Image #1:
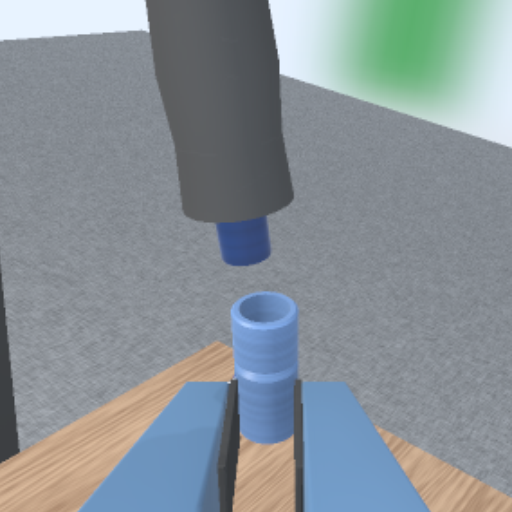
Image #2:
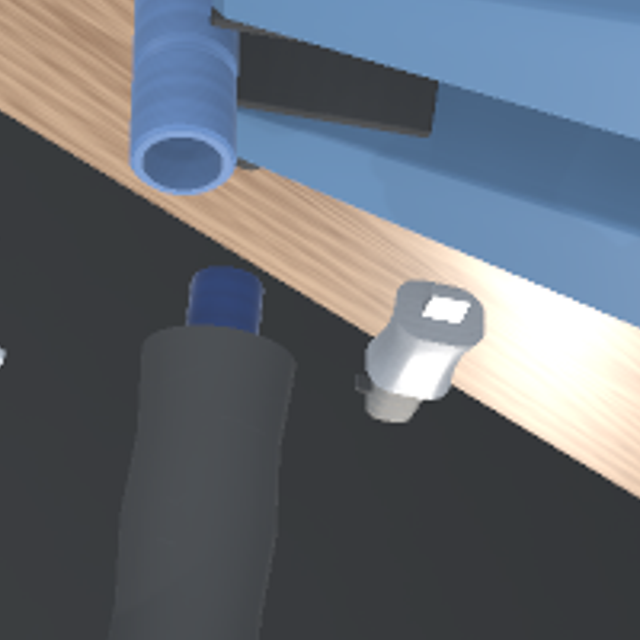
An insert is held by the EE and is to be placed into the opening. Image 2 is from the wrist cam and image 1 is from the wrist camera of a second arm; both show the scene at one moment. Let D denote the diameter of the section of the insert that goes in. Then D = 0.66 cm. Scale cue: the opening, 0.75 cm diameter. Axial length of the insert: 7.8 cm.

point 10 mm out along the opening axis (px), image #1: (263, 245)
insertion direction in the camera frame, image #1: [0.00, 0.79, 0.62]
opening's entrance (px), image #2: (182, 164)
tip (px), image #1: (246, 255)
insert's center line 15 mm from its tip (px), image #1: (228, 138)
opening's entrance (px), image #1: (264, 308)
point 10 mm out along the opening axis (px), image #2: (179, 261)
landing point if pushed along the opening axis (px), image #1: (249, 325)
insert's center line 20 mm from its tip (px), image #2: (202, 494)
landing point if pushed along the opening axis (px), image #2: (229, 179)

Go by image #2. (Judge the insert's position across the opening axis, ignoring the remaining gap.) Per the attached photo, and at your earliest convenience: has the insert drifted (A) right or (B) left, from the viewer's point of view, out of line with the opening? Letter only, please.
A

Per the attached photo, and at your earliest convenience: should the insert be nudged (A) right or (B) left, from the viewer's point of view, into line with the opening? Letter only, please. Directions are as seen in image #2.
B

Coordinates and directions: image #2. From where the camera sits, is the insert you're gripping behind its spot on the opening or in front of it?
Behind

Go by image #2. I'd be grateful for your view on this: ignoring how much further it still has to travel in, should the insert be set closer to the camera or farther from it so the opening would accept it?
closer

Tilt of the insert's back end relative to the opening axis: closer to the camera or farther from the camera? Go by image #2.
farther

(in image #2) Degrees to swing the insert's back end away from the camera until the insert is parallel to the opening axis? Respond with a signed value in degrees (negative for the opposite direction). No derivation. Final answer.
-6

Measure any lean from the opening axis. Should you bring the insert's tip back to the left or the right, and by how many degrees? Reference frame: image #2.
The left, 6°

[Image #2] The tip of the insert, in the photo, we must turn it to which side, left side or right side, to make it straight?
left
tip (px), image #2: (227, 283)
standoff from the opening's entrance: 10.9 mm

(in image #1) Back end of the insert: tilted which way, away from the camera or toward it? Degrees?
Away from the camera, 6°
